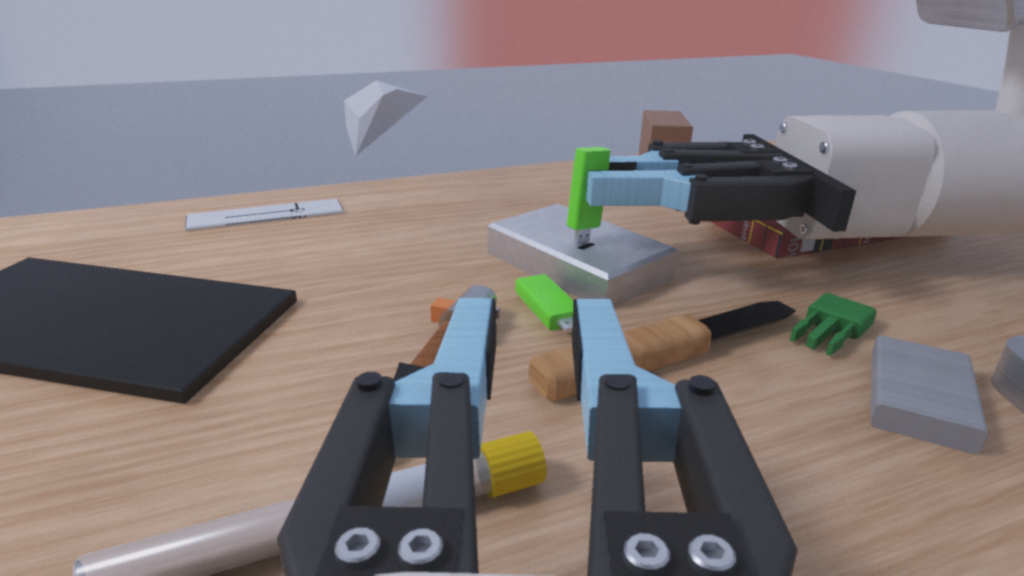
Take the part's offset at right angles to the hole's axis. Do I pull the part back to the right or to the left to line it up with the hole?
right

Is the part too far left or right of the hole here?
left

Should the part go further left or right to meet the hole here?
right

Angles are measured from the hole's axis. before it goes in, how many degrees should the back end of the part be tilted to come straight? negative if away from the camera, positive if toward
+4°

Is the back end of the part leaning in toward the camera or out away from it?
away

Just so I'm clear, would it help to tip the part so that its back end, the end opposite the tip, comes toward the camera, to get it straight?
Yes

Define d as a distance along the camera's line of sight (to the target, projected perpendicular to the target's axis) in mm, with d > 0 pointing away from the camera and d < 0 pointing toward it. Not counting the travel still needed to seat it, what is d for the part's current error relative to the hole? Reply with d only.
3

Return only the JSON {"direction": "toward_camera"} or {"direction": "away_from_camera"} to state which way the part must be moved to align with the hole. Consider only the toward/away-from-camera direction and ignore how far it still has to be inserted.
{"direction": "toward_camera"}

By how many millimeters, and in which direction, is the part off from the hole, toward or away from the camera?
3 mm away from the camera

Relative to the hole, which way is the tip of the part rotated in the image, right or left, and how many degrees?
Left, 3 degrees

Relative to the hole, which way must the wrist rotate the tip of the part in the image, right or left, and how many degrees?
Right, 3 degrees

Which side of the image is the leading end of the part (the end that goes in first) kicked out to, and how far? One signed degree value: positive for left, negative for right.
3°

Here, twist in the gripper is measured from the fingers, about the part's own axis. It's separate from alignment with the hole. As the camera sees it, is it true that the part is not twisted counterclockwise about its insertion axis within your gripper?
No

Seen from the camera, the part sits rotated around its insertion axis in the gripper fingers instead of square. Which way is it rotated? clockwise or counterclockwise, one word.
counterclockwise
